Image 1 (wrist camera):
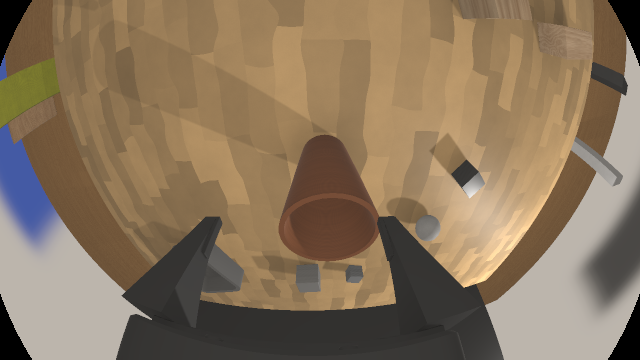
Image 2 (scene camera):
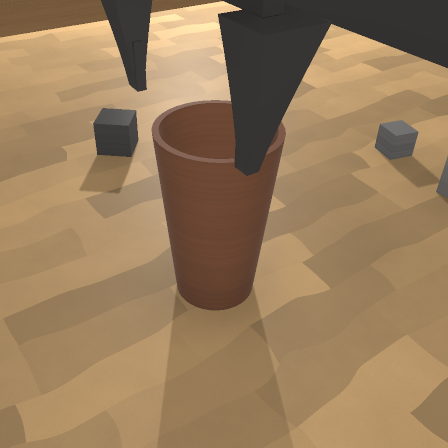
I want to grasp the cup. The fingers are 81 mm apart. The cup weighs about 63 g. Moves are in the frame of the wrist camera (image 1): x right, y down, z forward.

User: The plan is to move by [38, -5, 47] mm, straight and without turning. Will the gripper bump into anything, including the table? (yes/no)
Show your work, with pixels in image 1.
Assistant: Path of the gripper's tip: [296, 221] to [357, 201]
Height above the table: 125 mm to 84 mm
After 44 mm, a finger hits the cup at [281, 221].
Answer: yes
